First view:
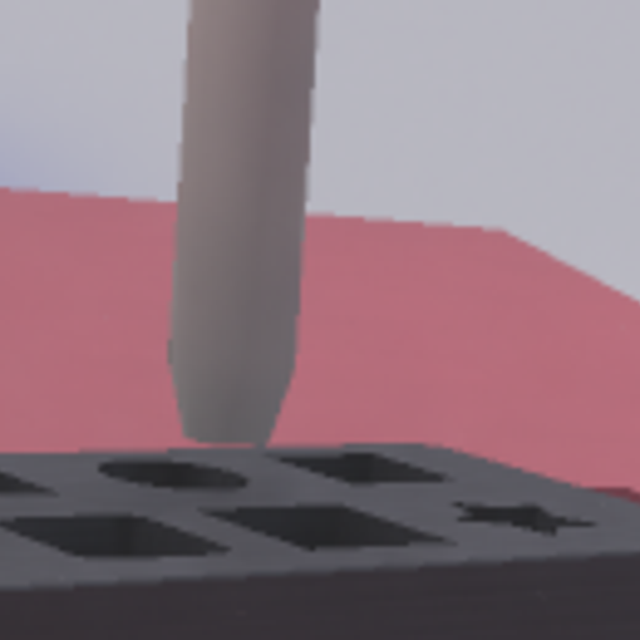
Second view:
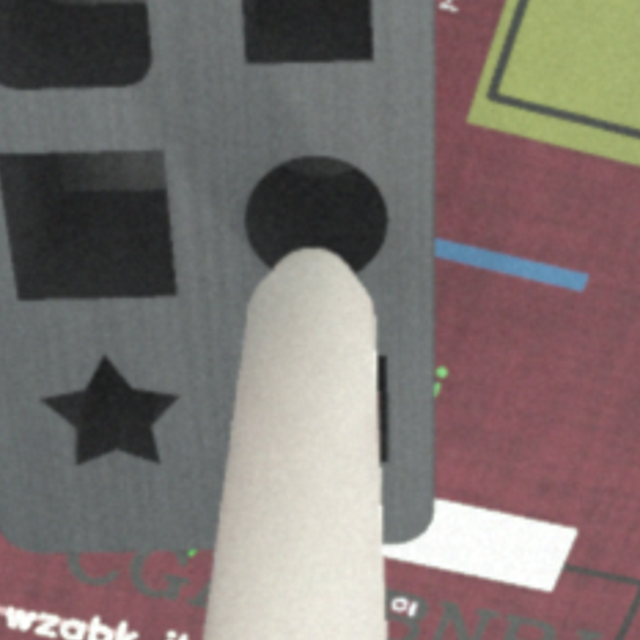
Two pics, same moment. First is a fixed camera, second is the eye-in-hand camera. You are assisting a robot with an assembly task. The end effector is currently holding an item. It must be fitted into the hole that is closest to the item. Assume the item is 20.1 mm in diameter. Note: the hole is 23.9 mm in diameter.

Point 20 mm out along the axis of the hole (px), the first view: (185, 346)
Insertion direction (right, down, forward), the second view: [0.00, -0.47, 0.88]
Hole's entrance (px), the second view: (316, 221)
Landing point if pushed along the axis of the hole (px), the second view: (313, 269)
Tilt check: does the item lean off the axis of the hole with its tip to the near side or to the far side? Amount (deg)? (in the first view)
1 degree to the far side
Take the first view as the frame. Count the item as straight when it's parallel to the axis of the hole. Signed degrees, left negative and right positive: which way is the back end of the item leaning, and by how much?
-2°
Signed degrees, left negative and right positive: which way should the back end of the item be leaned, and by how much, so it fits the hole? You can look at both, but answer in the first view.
+2°
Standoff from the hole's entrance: 6 mm
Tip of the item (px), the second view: (312, 285)
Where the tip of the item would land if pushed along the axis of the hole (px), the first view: (223, 474)
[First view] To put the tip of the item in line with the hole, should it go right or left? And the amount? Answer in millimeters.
8 mm left
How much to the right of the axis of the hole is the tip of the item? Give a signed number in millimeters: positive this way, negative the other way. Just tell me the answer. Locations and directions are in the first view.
8
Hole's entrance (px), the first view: (173, 474)
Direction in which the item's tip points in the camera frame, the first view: [-0.06, 1.00, 0.07]
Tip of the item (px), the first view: (226, 437)
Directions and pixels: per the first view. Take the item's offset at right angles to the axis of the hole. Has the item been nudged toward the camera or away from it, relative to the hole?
Away from it
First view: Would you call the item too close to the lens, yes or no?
No
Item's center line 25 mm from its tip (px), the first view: (236, 279)
